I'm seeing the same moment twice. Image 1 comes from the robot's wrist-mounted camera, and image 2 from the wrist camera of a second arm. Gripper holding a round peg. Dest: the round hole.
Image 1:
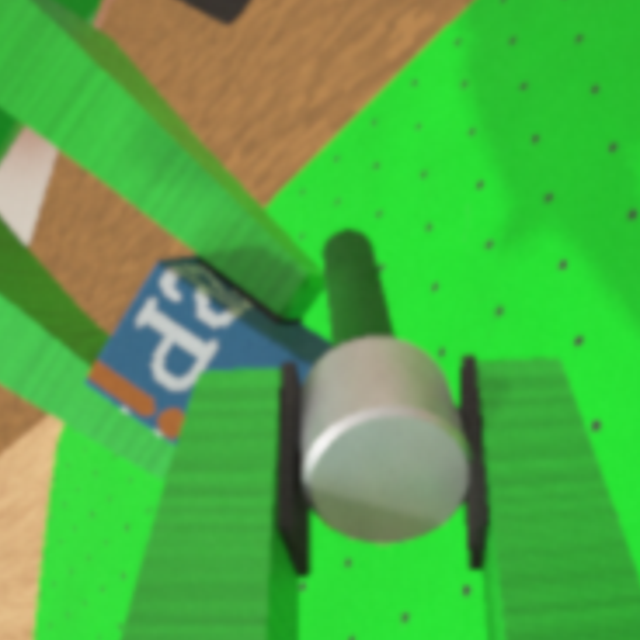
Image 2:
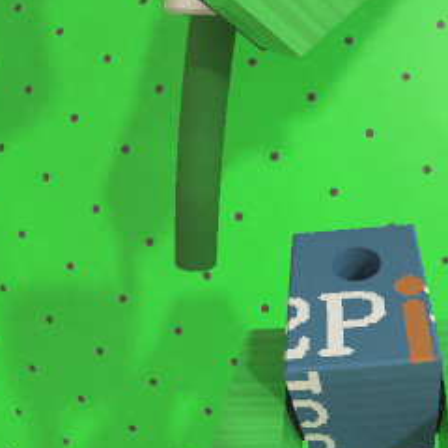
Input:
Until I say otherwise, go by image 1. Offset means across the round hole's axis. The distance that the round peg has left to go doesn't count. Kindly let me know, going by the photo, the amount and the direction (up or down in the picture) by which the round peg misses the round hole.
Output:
Up, 17.6 mm
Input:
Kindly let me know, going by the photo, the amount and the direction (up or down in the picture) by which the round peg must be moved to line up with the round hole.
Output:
Down, 17.6 mm
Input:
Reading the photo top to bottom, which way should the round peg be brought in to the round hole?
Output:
Toward the bottom
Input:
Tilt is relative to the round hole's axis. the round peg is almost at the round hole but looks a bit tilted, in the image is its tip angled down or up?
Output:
its tip is angled up.
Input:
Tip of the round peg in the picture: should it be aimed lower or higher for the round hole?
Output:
lower
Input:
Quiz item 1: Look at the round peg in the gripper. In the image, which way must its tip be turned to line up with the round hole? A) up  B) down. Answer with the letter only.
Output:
B
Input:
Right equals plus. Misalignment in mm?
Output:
13.7 mm
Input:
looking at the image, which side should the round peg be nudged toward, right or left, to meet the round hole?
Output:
left
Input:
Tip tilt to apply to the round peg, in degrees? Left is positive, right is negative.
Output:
-6.7°
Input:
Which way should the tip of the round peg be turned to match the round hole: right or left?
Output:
Right
